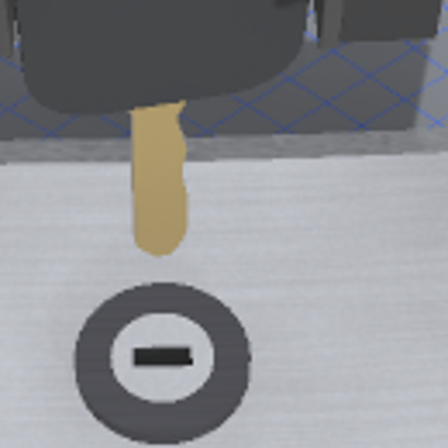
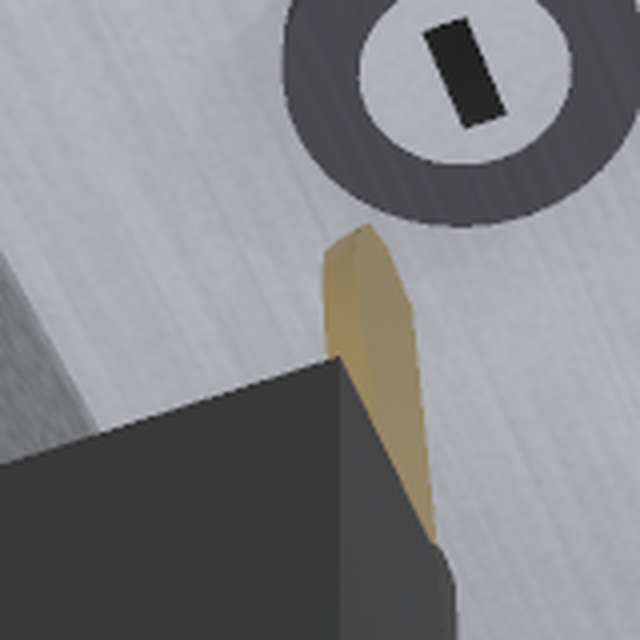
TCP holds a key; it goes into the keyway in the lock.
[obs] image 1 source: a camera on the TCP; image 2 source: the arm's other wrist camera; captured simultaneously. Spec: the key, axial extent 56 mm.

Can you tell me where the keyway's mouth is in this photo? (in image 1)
(162, 356)
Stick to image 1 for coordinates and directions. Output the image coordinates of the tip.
(161, 248)
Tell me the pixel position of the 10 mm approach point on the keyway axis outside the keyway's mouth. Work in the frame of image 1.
(161, 316)
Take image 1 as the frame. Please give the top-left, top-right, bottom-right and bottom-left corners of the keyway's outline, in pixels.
(132, 347), (191, 346), (192, 366), (132, 367)
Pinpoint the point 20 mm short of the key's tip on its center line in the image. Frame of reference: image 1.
(162, 148)
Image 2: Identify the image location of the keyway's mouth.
(464, 73)
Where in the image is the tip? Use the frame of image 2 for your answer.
(362, 243)
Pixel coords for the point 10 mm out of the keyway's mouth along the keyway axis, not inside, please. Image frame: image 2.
(475, 164)
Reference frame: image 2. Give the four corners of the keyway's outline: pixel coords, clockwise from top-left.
(421, 31), (466, 15), (507, 114), (463, 130)
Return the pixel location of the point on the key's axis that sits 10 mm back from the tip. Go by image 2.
(370, 354)
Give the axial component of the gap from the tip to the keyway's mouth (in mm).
14.3
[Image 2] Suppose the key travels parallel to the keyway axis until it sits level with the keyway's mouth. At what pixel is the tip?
(358, 106)
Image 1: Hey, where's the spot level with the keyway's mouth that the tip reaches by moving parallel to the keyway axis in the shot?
(163, 310)
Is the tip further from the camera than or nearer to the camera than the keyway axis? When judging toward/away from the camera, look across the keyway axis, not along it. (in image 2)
further
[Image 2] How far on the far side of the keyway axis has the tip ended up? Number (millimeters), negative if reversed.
1.7
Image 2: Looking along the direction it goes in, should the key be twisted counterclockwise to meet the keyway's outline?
No.
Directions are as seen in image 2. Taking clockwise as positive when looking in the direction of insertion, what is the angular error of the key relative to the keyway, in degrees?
-11°
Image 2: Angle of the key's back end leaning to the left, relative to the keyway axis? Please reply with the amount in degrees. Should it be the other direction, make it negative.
-1
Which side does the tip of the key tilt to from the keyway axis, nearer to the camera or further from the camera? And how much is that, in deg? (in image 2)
2° further
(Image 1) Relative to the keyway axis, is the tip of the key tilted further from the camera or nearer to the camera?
further
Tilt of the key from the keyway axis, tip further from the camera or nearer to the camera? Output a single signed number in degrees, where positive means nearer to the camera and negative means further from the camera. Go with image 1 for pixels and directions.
-2
